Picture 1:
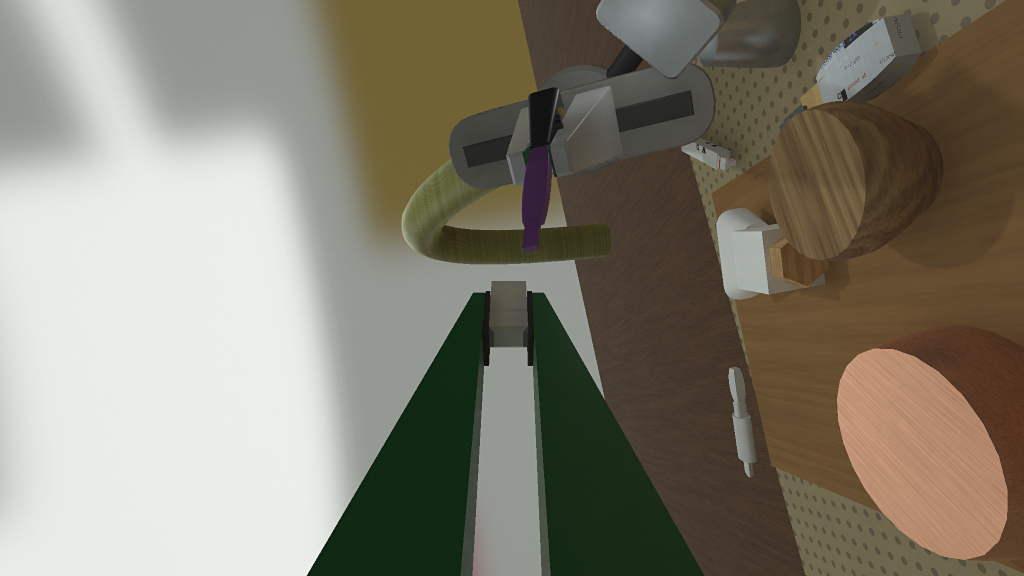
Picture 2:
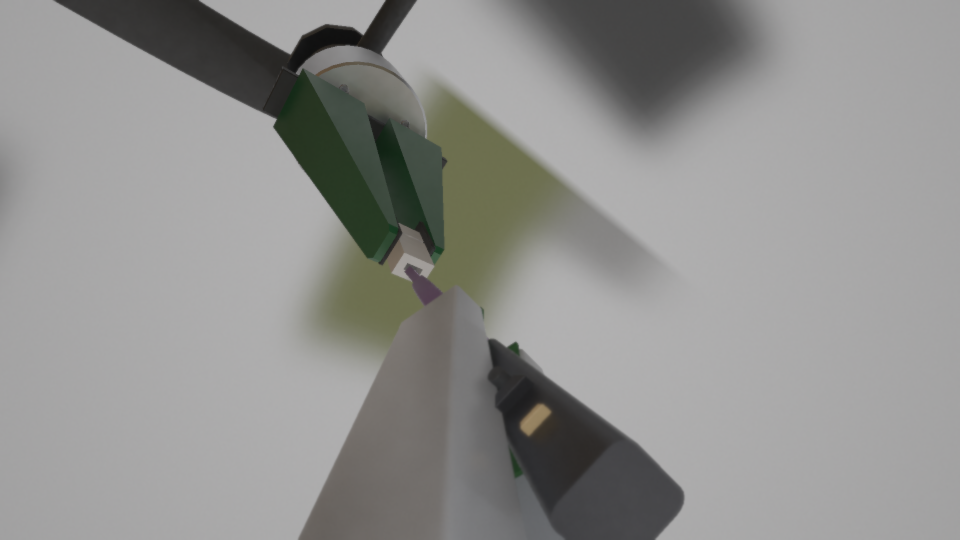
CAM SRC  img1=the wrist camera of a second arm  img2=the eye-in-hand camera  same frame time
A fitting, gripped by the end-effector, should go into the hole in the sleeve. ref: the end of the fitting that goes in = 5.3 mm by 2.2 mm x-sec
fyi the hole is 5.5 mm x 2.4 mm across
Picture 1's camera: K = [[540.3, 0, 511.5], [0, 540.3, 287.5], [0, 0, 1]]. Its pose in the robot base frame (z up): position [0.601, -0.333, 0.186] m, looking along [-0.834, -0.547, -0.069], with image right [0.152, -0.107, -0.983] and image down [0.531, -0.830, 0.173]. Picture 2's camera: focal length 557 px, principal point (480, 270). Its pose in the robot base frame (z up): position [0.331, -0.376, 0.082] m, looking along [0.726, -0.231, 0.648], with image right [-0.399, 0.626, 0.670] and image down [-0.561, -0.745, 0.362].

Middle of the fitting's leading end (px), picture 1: (530, 249)
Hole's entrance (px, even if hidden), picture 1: (508, 291)
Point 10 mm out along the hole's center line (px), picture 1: (509, 274)
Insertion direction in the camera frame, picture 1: [0.00, 0.55, -0.83]
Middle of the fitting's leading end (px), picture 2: (413, 274)
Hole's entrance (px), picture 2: (413, 269)
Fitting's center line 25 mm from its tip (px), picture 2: (439, 304)
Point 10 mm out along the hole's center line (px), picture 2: (420, 287)
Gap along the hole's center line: 17.0 mm
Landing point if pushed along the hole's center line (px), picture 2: (402, 245)
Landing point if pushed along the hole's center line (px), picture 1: (532, 276)

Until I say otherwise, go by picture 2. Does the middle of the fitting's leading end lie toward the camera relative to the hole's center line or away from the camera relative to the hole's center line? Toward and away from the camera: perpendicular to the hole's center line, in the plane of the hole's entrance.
Toward

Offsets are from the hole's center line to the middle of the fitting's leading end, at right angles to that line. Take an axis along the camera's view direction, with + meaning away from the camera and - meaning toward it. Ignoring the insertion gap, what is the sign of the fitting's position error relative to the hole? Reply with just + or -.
-

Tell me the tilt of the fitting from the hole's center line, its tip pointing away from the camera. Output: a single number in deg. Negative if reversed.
14

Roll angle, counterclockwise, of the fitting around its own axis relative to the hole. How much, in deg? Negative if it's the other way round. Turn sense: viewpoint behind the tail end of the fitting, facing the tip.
-18
